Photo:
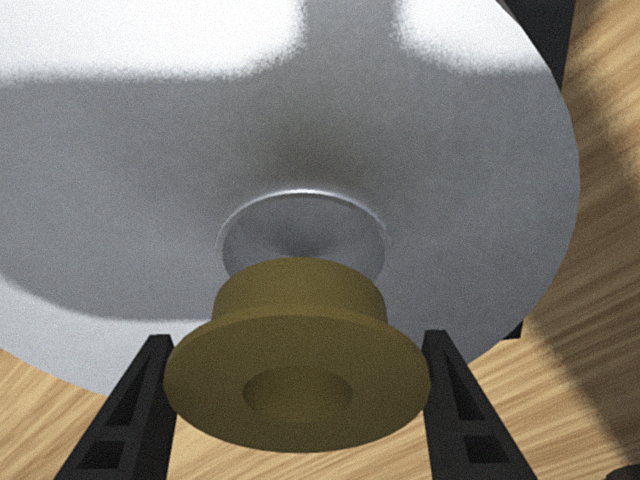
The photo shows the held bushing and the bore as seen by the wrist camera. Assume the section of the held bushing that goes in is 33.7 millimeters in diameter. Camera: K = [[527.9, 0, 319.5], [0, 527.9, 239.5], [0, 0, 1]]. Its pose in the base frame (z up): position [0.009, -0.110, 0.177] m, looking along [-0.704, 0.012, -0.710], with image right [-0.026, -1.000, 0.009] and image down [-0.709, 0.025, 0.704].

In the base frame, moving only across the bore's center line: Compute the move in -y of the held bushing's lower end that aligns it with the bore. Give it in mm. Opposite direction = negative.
0.6
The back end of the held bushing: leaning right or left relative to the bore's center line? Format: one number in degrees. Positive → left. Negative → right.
0
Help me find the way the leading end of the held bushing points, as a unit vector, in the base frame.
[-0.01, 0.00, -1.00]
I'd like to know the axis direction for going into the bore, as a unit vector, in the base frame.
[0.00, 0.00, -1.00]
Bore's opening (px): (303, 259)
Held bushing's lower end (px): (300, 316)
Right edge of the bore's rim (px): (384, 261)
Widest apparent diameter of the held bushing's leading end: 173 px
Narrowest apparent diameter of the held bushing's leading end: 106 px
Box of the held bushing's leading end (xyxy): [213, 256, 386, 363]
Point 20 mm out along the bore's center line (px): (302, 337)
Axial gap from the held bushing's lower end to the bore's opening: 15.3 mm
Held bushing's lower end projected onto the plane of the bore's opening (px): (301, 259)
